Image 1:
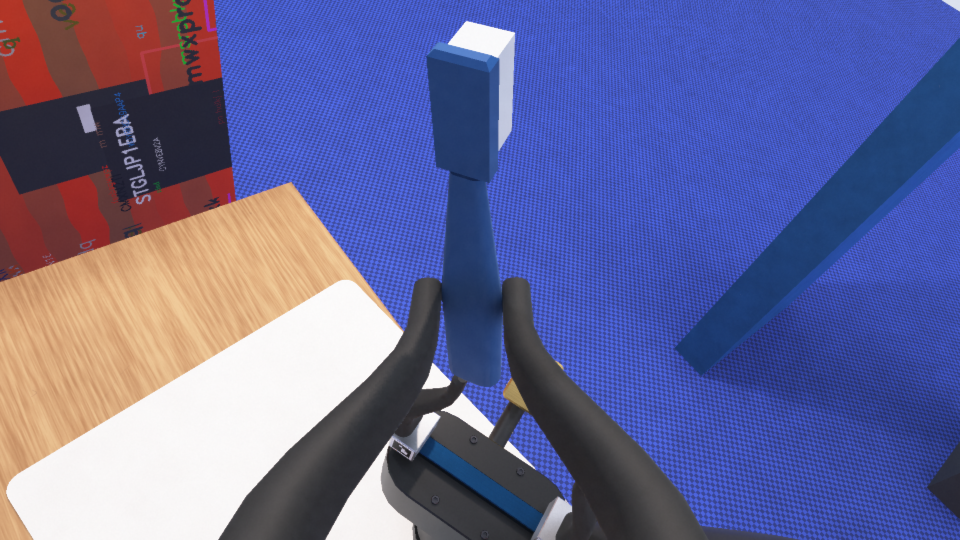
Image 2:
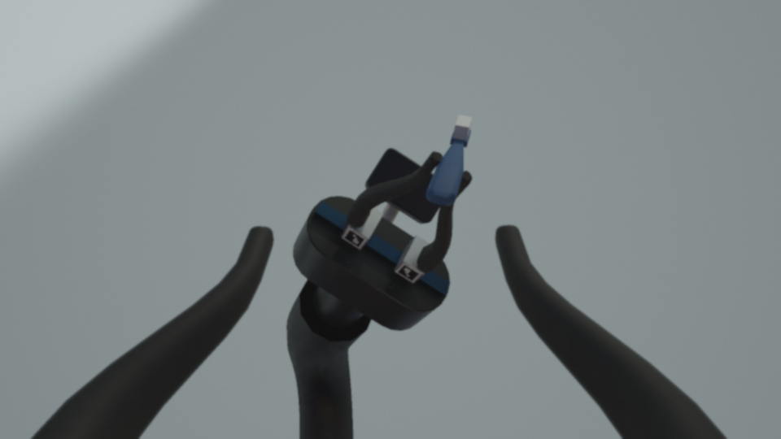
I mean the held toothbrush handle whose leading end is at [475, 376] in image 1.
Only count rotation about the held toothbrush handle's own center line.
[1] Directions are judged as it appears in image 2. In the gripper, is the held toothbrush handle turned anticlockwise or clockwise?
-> Anticlockwise
